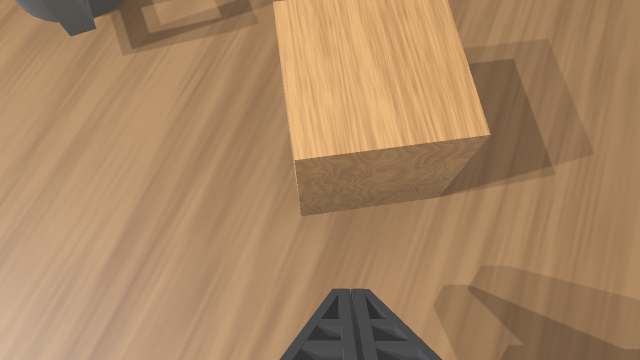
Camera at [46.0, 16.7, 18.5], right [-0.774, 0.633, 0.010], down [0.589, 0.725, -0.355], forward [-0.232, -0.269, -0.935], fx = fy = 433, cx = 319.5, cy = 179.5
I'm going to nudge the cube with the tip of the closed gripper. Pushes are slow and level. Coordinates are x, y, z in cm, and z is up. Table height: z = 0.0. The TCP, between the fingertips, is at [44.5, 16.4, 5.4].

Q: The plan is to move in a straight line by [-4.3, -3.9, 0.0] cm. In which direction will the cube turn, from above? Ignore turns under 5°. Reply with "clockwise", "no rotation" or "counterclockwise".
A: no rotation
